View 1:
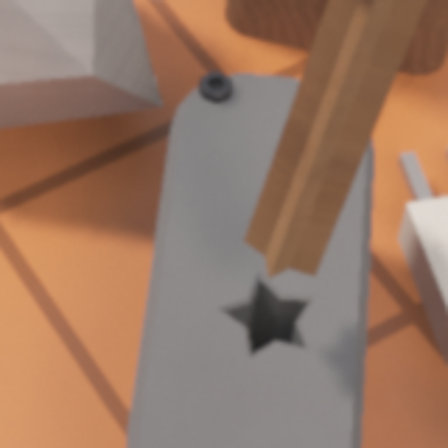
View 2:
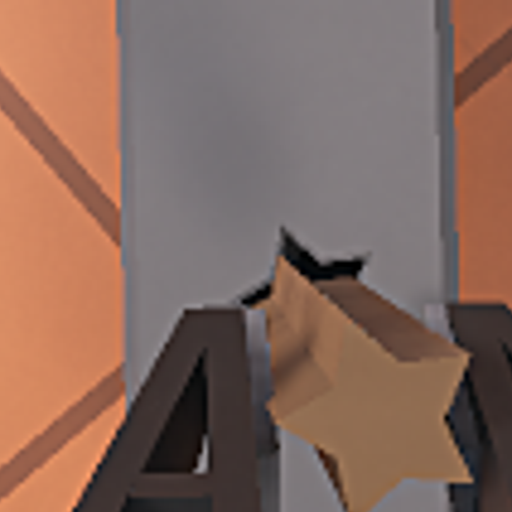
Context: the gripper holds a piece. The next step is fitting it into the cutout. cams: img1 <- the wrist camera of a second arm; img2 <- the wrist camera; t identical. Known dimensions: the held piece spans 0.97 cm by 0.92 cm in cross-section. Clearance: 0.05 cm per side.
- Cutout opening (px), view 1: (270, 316)
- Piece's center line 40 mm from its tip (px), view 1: (362, 42)
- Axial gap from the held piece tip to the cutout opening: 15.0 mm
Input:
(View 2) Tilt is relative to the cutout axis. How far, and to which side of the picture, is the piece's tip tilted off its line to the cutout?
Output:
6° to the left
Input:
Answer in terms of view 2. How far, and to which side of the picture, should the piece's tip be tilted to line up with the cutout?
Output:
6° to the right
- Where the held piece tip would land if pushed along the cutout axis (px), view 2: (310, 303)
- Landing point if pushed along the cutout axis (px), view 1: (270, 317)
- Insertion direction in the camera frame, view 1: [-0.04, 0.74, 0.68]
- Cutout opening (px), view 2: (309, 301)
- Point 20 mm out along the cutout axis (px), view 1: (288, 224)
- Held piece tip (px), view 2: (300, 316)
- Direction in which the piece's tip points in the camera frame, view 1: [-0.14, 0.72, 0.68]
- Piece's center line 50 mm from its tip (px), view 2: (344, 371)
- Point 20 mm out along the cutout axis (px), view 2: (296, 318)
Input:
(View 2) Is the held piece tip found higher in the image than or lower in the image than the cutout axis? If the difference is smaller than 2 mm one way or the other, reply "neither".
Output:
neither
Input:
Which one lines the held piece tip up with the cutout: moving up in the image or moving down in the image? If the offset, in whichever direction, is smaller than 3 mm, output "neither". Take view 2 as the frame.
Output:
neither
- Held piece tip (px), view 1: (283, 249)
